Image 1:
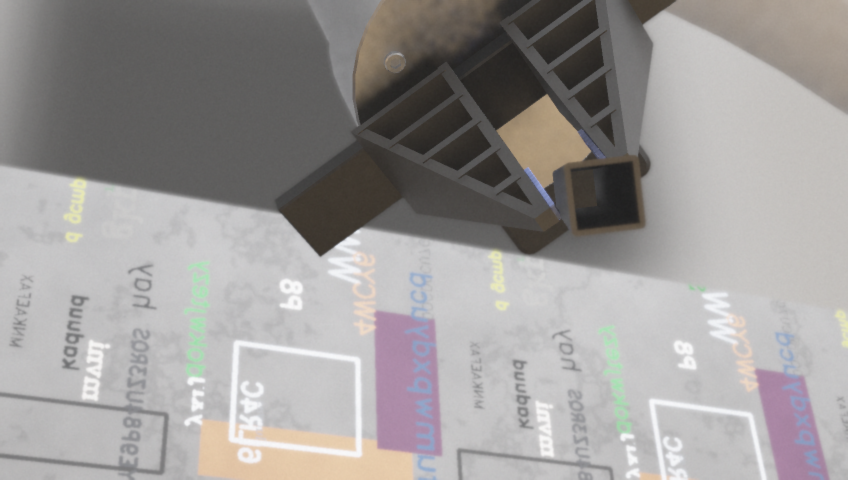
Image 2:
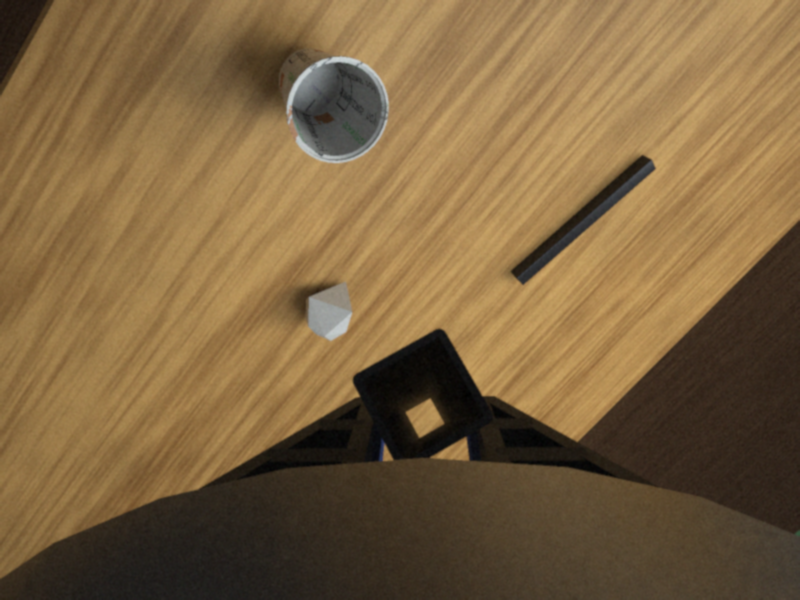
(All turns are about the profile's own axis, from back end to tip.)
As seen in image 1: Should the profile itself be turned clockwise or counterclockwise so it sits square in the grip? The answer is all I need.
counterclockwise
